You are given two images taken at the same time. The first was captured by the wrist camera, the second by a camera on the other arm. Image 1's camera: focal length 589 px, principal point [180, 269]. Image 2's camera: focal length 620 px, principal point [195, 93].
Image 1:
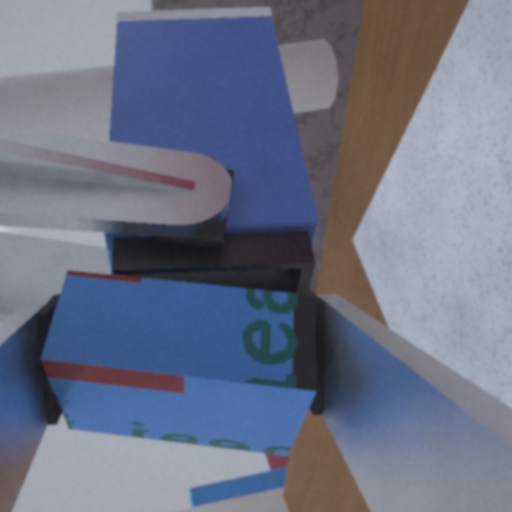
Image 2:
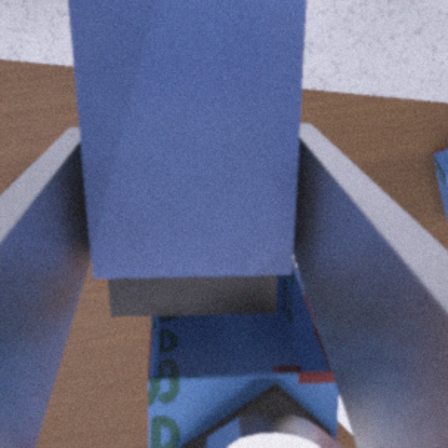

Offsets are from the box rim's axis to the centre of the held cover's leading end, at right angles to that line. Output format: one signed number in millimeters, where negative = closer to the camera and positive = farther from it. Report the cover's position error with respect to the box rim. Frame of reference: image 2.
-5.8
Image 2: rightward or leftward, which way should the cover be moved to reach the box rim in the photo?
leftward
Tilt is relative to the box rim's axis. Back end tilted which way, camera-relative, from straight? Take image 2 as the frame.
Toward the camera.
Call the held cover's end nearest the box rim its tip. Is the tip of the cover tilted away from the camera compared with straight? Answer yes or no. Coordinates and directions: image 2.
yes
